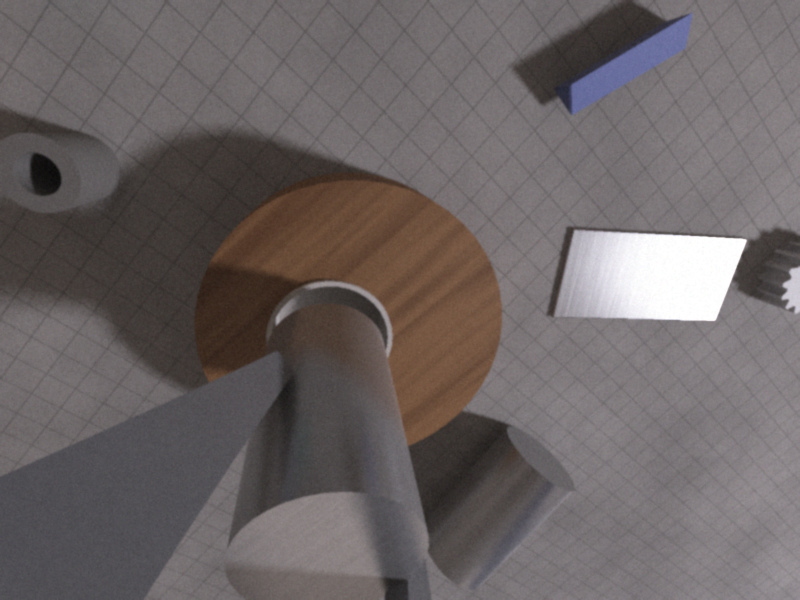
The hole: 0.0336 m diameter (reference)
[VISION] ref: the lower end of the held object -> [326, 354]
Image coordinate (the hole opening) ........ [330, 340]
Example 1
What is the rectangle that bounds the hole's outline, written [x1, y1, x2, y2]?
[271, 286, 387, 389]
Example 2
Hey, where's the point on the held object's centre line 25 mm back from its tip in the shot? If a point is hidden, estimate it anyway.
[328, 419]
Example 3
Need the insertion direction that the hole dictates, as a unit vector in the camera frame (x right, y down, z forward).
[-0.15, -0.37, 0.92]
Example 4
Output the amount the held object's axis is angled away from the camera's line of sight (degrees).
35
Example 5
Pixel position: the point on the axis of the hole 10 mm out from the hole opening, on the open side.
[330, 357]
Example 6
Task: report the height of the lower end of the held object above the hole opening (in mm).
8.2
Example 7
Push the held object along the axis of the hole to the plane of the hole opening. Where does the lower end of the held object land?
[326, 341]
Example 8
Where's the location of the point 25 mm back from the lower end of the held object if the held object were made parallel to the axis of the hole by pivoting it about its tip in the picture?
[326, 409]
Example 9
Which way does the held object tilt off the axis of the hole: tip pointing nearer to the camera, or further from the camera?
Nearer
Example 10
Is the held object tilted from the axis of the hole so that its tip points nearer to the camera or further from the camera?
Nearer
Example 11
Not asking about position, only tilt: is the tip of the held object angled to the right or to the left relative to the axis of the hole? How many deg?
1° left
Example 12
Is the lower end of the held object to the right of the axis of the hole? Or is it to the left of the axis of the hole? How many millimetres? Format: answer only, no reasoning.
1.1 mm left
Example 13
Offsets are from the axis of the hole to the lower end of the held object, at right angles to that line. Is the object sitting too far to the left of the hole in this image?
Yes
